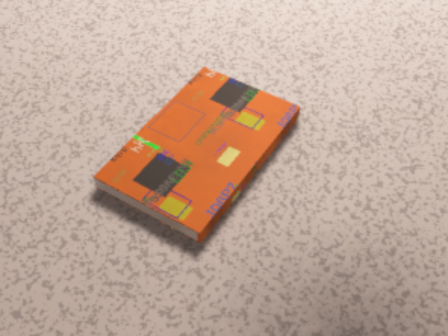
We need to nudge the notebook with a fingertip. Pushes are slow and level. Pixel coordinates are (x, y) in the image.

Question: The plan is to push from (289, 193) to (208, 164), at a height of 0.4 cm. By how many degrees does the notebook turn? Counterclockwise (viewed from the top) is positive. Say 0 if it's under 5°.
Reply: -17
